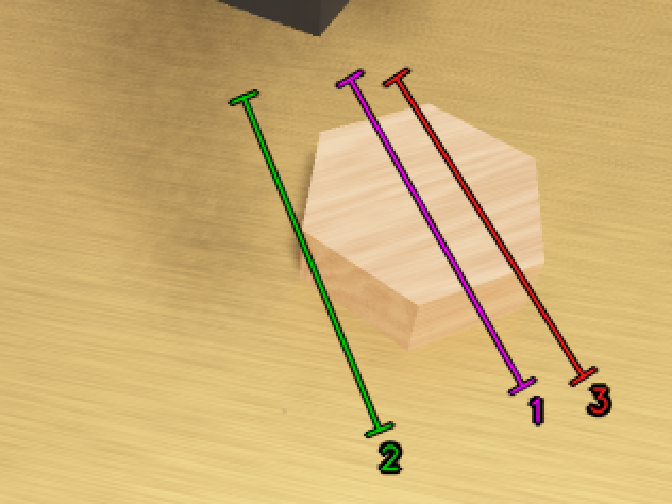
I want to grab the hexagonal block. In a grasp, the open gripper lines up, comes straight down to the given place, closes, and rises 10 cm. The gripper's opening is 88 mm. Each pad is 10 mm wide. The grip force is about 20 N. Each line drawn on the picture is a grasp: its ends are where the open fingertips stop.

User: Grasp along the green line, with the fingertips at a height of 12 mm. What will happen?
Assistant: It slips out as the fingers close.
